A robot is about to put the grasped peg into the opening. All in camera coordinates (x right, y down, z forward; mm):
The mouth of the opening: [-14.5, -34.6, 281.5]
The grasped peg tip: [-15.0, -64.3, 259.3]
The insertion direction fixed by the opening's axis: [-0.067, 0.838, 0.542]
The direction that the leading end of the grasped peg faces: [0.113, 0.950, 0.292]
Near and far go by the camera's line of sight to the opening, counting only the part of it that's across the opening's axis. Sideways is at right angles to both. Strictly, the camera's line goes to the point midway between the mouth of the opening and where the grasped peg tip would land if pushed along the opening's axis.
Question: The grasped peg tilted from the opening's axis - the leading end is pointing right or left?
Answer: Right
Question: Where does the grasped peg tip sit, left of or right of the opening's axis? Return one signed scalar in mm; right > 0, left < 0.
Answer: -3.0
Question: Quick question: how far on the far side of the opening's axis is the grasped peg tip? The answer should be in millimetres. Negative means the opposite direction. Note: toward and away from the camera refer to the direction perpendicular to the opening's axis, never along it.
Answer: -2.3
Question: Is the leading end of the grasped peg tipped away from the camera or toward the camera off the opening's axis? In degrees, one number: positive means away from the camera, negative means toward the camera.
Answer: -16
